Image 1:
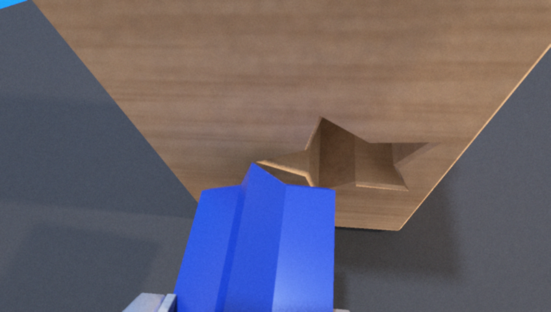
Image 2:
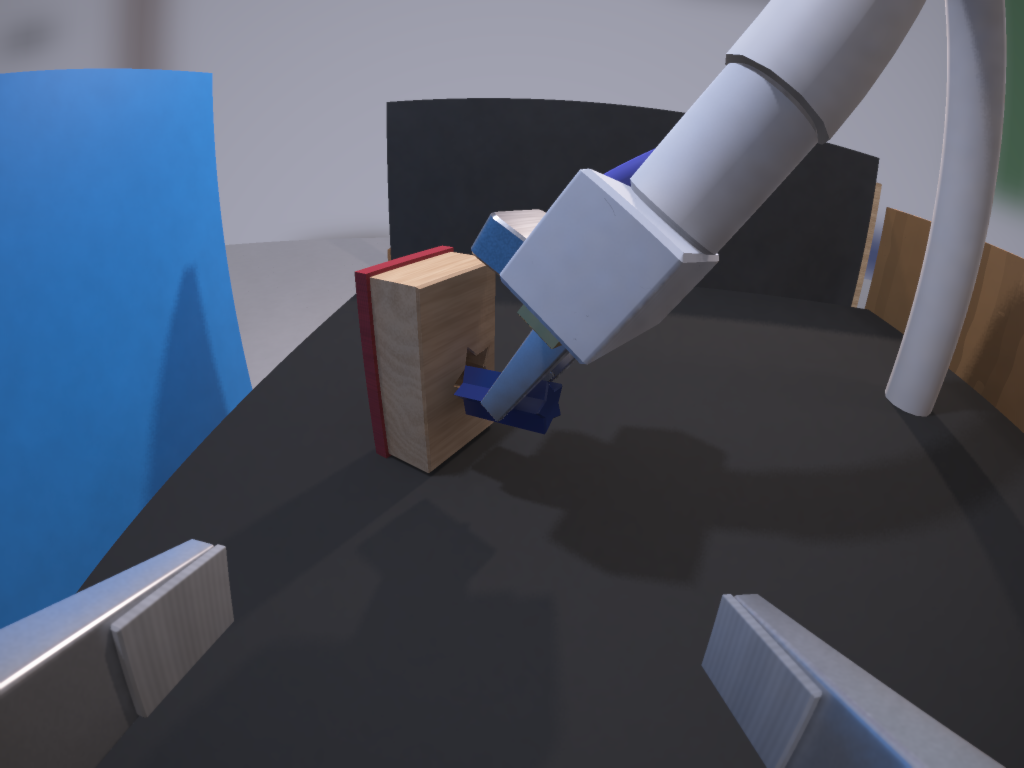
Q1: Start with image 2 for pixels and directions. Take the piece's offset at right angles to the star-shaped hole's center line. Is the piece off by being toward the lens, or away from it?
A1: Toward the lens, 14.0 mm.
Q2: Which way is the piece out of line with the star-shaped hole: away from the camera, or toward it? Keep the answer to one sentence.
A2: It is out of line toward the camera.
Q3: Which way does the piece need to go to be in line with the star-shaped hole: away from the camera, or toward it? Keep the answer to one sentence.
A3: It needs to go away from the camera.
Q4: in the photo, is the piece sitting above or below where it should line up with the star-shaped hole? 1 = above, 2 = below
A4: 2
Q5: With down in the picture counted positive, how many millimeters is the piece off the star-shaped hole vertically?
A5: 9.7 mm
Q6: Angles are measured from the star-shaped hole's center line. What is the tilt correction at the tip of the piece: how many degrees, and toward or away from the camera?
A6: 4° toward the camera
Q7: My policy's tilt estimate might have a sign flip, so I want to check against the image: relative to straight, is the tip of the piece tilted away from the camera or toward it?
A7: The tip is tilted away from the camera.
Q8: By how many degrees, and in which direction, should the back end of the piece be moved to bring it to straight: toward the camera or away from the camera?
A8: 4°, away from the camera
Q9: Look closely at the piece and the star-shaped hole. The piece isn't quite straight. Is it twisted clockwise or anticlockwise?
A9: clockwise
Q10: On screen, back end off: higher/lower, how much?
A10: Higher, 5°
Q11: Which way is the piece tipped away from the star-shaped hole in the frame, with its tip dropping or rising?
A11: dropping
